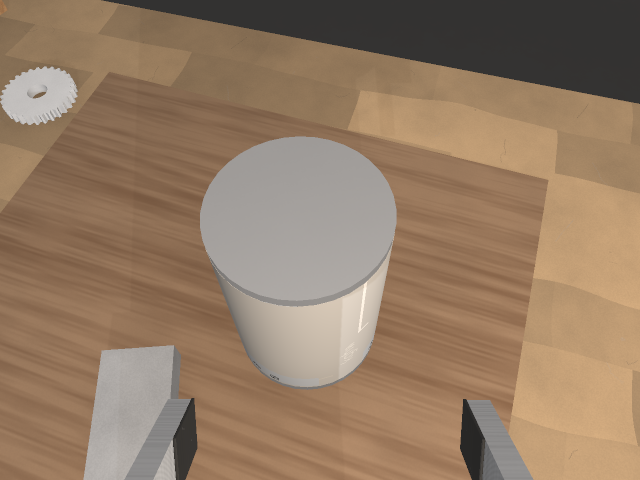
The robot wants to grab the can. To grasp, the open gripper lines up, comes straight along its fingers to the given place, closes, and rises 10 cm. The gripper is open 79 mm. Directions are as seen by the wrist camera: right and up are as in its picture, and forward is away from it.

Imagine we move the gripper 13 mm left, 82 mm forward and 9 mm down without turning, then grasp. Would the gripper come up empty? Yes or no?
Yes
